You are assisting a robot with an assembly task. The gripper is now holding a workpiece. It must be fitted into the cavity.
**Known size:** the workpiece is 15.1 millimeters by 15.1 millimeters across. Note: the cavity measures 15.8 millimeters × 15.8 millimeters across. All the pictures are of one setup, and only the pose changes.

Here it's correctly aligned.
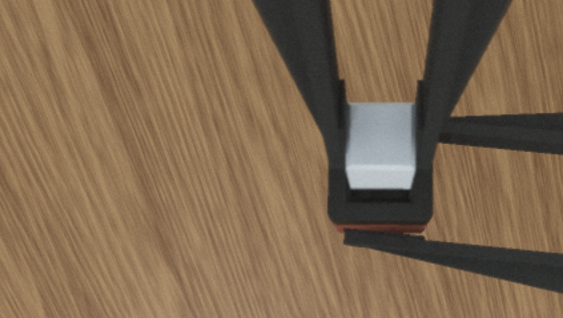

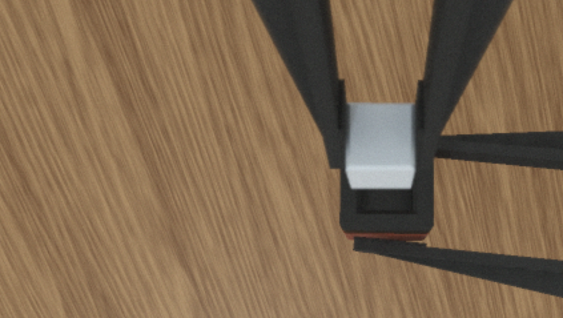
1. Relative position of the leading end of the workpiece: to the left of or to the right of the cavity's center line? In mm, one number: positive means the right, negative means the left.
-1.7
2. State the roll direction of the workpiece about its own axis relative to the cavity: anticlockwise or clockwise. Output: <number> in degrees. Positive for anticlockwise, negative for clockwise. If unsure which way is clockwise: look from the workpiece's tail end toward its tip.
0
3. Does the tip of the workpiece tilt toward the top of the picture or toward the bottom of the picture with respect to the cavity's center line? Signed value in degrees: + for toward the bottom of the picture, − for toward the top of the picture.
0
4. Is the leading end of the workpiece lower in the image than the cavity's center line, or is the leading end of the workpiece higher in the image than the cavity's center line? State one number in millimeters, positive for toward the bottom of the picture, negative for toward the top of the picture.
-0.3
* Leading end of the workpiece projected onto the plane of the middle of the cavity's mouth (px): (381, 182)
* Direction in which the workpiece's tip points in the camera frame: [0.01, 0.06, 1.00]

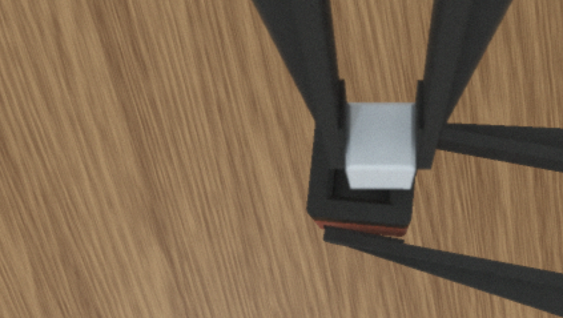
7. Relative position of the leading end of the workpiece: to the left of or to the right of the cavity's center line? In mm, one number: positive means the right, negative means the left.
4.7
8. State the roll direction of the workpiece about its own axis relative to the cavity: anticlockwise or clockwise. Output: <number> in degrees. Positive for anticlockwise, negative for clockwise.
5
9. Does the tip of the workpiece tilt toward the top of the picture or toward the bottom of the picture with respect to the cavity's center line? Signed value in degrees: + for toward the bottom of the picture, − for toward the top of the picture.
0
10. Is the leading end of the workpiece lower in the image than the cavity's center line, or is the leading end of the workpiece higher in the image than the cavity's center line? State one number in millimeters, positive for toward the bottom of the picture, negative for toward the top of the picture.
-0.1
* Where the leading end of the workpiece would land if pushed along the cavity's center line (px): (380, 168)
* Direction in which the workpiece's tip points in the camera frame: [0.00, 0.07, 1.00]
